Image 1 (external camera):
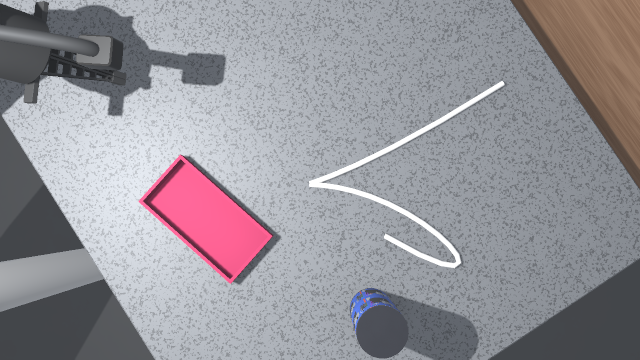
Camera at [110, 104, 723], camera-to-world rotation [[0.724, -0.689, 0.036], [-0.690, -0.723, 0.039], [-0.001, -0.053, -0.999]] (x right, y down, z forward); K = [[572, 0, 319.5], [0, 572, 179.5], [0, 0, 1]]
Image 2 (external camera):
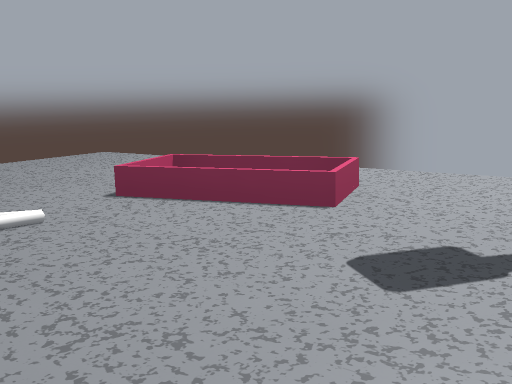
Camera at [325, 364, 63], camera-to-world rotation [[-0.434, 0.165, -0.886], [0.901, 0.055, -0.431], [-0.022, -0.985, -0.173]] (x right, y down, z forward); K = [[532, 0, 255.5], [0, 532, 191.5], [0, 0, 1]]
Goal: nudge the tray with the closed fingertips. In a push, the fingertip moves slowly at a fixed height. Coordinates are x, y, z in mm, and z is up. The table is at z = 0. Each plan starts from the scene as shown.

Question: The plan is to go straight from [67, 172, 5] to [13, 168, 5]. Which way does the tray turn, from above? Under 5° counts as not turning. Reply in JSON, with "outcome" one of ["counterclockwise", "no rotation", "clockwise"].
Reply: {"outcome": "clockwise"}

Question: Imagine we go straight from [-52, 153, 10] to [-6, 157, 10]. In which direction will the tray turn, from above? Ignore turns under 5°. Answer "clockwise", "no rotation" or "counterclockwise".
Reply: counterclockwise

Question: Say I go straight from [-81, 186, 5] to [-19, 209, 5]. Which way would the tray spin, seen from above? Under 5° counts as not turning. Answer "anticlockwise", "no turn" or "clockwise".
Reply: clockwise

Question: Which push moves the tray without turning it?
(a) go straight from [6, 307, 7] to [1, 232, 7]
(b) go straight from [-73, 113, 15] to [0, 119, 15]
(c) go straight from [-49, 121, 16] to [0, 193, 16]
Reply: (a)

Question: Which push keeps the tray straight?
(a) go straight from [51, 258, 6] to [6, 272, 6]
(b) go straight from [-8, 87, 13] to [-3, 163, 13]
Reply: (b)

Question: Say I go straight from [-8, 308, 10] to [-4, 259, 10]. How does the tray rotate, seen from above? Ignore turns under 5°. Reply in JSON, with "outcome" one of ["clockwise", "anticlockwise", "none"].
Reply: {"outcome": "none"}

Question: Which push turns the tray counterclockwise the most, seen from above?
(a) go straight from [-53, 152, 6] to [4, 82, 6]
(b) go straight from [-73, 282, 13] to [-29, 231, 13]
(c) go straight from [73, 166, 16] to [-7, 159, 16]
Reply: (a)
